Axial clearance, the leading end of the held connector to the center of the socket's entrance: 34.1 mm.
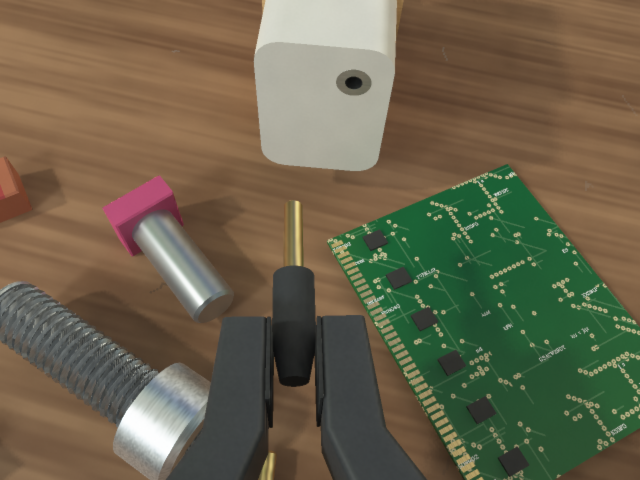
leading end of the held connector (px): (293, 204)
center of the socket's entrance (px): (353, 82)
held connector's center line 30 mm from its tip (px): (294, 332)
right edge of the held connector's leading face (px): (299, 204)
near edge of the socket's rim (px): (354, 76)
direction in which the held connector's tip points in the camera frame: [-0.03, -0.83, 0.56]
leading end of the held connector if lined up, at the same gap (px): (344, 201)
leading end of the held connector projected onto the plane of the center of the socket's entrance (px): (308, 87)

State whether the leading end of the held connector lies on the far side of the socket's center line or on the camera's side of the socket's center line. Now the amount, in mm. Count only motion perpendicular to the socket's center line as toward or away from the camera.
far side, 3.2 mm

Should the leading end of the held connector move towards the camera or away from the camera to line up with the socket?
towards

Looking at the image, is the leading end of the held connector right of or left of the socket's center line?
left

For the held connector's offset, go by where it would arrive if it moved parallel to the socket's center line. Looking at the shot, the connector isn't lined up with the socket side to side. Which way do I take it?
Right

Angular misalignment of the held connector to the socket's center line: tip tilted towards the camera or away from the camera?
away

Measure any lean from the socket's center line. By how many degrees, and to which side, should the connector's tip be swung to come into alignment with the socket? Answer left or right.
6.5 degrees, right

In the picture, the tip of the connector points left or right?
left
